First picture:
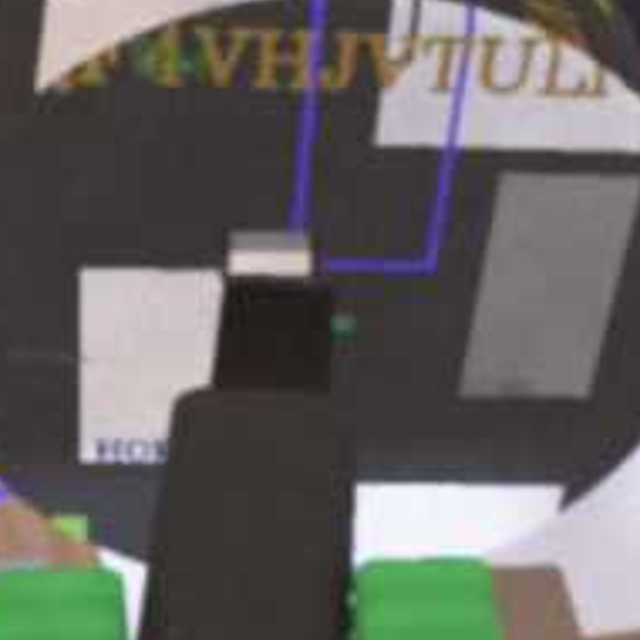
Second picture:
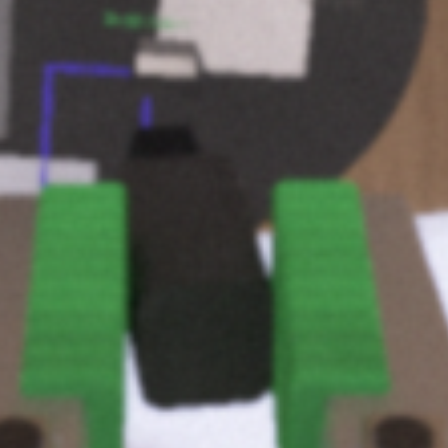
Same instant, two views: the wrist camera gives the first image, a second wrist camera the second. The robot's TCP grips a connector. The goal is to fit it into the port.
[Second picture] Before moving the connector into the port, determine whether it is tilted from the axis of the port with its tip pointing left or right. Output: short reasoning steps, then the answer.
Tip at (163, 155)
30 mm back along its center line: (198, 311)
If it were straight, that would be at (157, 335)
The difference has a component of 40.5 px right
At about 10.95 px/mm, that's 40.5 / 10.95 = 3.7 mm
Its rear end leans asin(3.7 / 30) = 7° that way, so its tip points left
Answer: left
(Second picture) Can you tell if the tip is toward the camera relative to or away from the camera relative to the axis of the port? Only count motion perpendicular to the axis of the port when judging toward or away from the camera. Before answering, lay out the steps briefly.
The second picture: tip at (163, 155), port at (166, 69)
The first picture: tip at (279, 317), port at (270, 269)
Let g be the gap along the axis, d the offset away from the second picture's camera, and s the offset to the right in the second picture
s ≈ 0.0 mm
In the second picture it looks 9.0 mm out along the axis: 0.5 g + 0.87 d = 9.0
In the first picture it looks 3.5 mm out along the axis: 0.65 g - 0.76 d - 0.07 s = 3.5
Solving: g = 10.5 mm, d = 4.3 mm
Answer: away
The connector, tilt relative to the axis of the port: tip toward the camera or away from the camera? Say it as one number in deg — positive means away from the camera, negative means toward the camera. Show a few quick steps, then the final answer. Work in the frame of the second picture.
If it were straight, the connector would be seen about 33° from end-on
It's seen about 28° from end-on
Its rear end leans 33 - 28 = 5° toward the camera, so its tip points away from the camera
Answer: 5
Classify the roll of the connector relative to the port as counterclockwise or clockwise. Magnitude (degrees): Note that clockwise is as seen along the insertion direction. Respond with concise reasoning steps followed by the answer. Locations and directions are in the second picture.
Across its tip, its midline runs from (125, 158) to (201, 153)
Matched to the port, that would run from (126, 155) to (201, 156)
So it's rolled about 4° counterclockwise
Answer: counterclockwise, 4°
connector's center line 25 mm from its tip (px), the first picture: (249, 616)
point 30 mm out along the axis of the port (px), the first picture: (293, 570)
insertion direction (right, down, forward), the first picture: [-0.07, -0.60, 0.80]
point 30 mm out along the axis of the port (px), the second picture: (160, 228)
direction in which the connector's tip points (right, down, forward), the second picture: [-0.13, -0.36, 0.92]
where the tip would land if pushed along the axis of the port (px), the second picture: (165, 103)
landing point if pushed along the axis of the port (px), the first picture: (271, 227)
